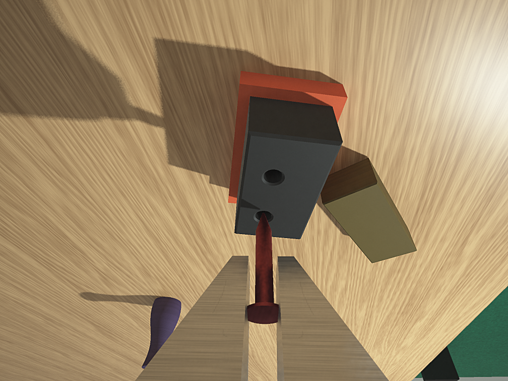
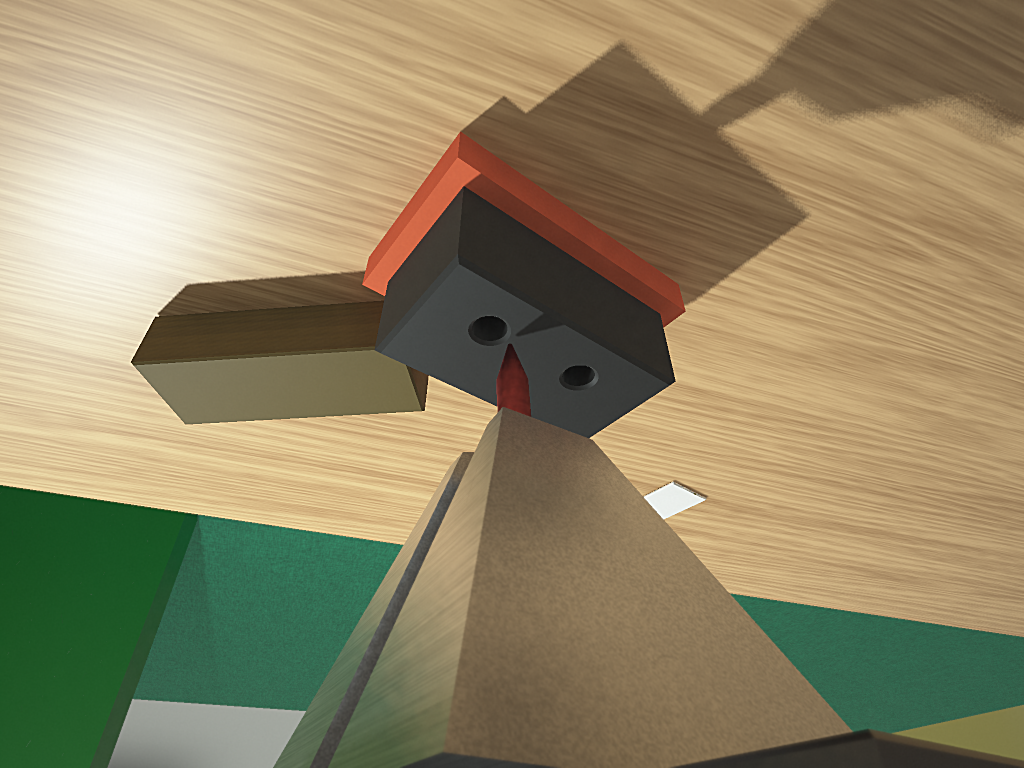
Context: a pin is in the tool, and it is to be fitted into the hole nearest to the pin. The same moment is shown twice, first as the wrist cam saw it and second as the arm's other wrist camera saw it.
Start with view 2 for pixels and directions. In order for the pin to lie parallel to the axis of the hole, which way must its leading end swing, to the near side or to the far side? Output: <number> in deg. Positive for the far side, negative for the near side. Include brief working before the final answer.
If it were straight, the pin would be seen about 47° from end-on
It's seen about 49° from end-on
Its tail end leans 49 - 47 = 2° to the far side, so its leading end points to the near side
So: 2
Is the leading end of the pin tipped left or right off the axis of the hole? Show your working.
Leading end at [510, 344]
10 mm back along its center line: [512, 385]
If it were straight, that would be at [510, 384]
The difference has a component of 2.6 px right
At about 5.45 px/mm, that's 2.6 / 5.45 = 0.5 mm
Its tail end leans asin(0.5 / 10) = 3° that way, so its leading end points left
So: Left
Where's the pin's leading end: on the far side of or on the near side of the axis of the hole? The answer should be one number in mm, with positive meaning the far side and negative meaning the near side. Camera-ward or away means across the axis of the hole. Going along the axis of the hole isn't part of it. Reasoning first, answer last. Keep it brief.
View 2: leading end at [510, 344], hole at [489, 331]
View 1: leading end at [263, 213], hole at [263, 217]
Let g be the gap along the axis, d the offset away from view 2's camera, and s the offset to the right in view 2
s ≈ 4.0 mm
In view 2 it looks 2.5 mm out along the axis: 0.71 g + 0.7 d - 0.02 s = 2.5
In view 1 it looks -1.4 mm out along the axis: 0.79 g - 0.28 d - 0.54 s = -1.4
Solving: g = 1.7 mm, d = 2.0 mm
So: 2.0
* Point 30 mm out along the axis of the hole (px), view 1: [263, 286]
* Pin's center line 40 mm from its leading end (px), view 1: [264, 313]
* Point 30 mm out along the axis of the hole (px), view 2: [485, 464]
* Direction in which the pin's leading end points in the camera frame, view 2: [-0.05, -0.79, 0.61]
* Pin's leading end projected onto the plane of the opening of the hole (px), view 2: [510, 338]
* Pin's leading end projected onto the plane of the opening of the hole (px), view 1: [263, 210]
